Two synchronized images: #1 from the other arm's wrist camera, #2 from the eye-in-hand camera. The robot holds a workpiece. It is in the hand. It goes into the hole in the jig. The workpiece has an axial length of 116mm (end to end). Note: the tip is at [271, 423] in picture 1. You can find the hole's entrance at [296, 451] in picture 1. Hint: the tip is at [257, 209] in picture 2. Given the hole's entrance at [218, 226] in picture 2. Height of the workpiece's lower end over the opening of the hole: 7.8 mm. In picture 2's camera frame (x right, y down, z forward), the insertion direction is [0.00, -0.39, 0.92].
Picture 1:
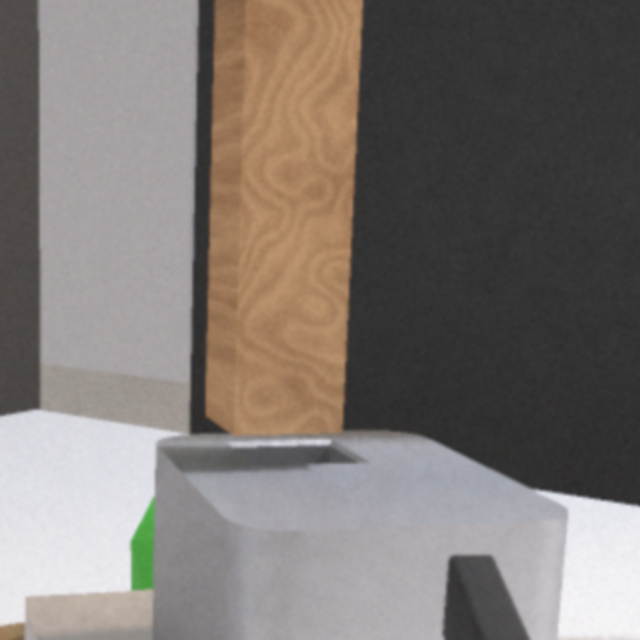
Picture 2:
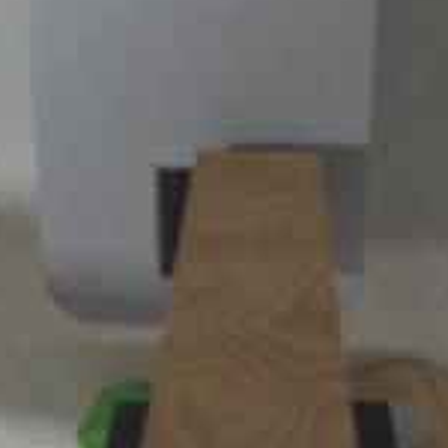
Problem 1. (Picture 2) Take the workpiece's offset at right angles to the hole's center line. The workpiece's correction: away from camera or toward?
Away from the camera.

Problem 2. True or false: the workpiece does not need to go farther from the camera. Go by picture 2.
False

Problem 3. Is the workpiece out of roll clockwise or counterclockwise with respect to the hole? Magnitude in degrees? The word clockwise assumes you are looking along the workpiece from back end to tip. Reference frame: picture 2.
Counterclockwise, 1 degree
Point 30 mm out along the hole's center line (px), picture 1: [301, 316]
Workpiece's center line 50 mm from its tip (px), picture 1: [280, 184]
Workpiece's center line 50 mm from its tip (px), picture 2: [255, 312]
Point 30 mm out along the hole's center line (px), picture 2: [212, 283]
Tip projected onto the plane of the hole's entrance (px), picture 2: [258, 196]
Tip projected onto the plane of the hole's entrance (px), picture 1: [270, 459]
